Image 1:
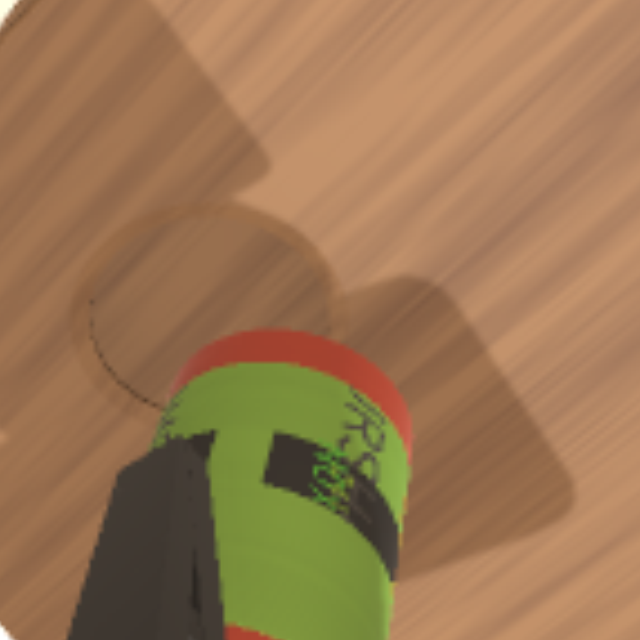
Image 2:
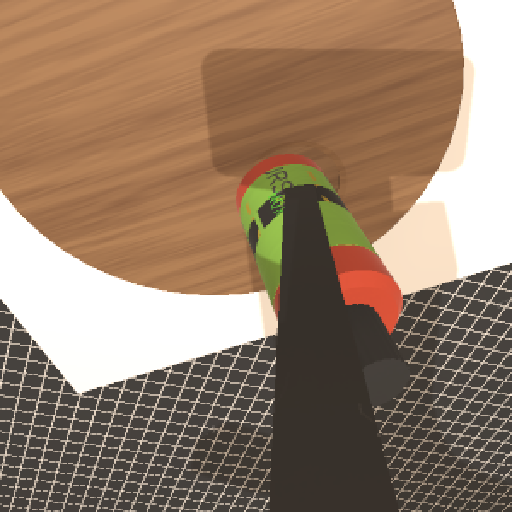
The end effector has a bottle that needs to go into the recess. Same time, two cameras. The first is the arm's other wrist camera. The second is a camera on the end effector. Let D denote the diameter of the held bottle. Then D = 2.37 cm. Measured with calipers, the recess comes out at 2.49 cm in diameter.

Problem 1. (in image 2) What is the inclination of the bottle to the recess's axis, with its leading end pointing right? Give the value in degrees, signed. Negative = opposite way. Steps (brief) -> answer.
Leading end at (279, 189)
50 mm back along its center line: (359, 347)
If it were straight, that would be at (304, 354)
The difference has a component of 54.9 px right
At about 5.71 px/mm, that's 54.9 / 5.71 = 9.6 mm
Its back end leans asin(9.6 / 50) = 11° that way, so its leading end points left
Final answer: -11
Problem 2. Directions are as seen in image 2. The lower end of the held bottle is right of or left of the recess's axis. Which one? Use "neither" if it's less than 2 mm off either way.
Left
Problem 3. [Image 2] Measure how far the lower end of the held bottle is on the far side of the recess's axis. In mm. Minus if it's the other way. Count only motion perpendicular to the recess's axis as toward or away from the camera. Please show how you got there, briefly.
Image 2: leading end at (279, 189), recess at (296, 185)
Image 1: leading end at (291, 413), recess at (208, 326)
Let g be the gap along the axis, d the offset away from image 2's camera, and s the offset to the right in image 2
s ≈ -4.7 mm
In image 2 it looks 0.2 mm out along the axis: 0.57 g + 0.82 d + 0.02 s = 0.2
In image 1 it looks 7.9 mm out along the axis: 0.54 g - 0.62 d + 0.57 s = 7.9
Solving: g = 11.1 mm, d = -7.4 mm
Final answer: -7.4
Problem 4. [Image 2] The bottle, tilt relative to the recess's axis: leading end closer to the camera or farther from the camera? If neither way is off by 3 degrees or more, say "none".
none
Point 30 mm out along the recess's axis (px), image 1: (197, 516)
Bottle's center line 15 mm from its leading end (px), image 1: (265, 524)
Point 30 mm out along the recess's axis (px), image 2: (311, 258)
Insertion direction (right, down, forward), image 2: [-0.06, -0.46, 0.89]
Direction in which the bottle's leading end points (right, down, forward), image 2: [-0.26, -0.44, 0.86]
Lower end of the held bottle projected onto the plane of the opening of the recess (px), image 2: (275, 166)
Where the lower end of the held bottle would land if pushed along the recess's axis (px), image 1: (289, 349)
